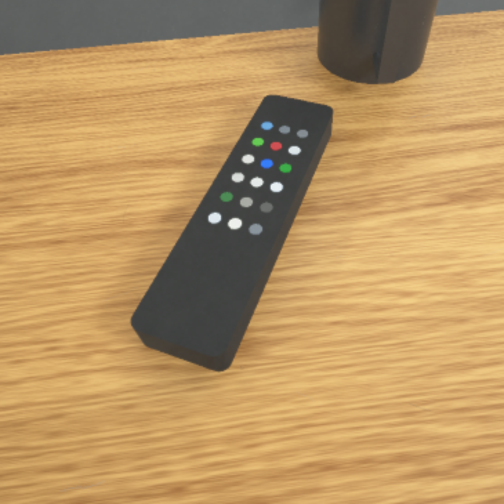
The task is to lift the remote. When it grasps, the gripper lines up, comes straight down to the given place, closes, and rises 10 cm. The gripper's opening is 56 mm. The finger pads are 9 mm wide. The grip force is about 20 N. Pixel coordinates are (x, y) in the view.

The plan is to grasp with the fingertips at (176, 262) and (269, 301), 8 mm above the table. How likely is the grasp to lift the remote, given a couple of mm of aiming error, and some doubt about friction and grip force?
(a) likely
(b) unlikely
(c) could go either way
c
